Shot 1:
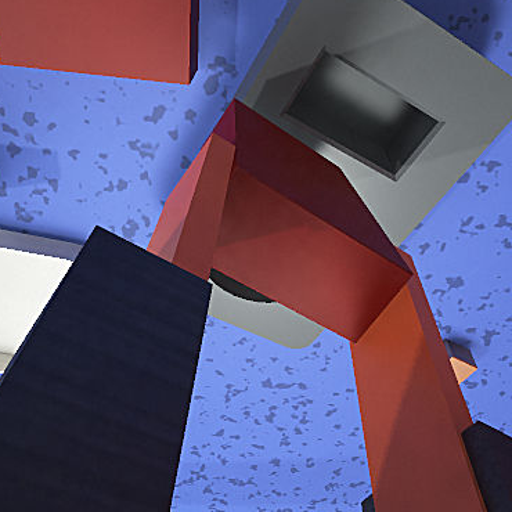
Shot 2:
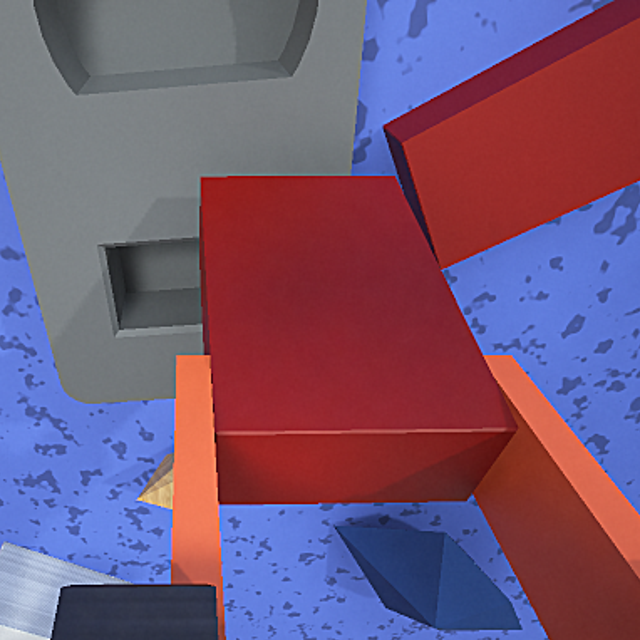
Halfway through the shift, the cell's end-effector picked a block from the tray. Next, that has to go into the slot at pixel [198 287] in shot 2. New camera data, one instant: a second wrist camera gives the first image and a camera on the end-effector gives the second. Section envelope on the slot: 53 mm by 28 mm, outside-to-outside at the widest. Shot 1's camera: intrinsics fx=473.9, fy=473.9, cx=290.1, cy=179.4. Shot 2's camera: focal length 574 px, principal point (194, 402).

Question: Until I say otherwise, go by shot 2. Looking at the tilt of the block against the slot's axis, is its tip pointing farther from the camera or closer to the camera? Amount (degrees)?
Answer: closer, 11°

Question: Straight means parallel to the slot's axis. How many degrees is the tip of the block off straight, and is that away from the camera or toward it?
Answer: 11°, toward the camera

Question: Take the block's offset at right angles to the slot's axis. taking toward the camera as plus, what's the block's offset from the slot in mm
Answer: +22 mm

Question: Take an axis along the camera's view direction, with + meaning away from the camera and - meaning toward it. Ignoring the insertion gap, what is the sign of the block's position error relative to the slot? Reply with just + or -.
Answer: -

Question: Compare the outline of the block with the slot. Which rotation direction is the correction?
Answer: Counterclockwise

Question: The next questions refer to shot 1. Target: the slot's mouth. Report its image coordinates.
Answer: (363, 119)

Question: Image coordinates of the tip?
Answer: (272, 157)

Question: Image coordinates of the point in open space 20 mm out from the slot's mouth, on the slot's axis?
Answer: (371, 141)

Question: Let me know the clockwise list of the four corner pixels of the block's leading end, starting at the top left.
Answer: (234, 97), (339, 167), (306, 211), (201, 147)

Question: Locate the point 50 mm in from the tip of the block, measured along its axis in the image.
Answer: (287, 212)

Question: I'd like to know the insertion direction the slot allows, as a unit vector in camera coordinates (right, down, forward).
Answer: [-0.01, -0.49, 0.87]

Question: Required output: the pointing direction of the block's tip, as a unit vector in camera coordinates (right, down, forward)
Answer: [-0.12, -0.34, 0.93]

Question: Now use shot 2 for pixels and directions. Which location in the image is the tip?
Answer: (291, 215)

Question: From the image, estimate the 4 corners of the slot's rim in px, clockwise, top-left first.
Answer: (103, 249), (287, 236), (285, 321), (118, 332)

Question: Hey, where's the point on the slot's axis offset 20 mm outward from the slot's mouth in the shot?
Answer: (199, 320)

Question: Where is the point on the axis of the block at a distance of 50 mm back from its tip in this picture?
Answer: (325, 355)

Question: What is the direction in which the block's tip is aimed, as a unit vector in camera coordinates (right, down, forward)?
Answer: [-0.02, -0.76, 0.65]

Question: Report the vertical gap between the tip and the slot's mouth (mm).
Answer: 15 mm

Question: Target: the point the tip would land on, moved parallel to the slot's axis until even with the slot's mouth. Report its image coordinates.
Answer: (283, 195)

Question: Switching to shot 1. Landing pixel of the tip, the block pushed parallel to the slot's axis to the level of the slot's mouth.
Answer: (272, 140)
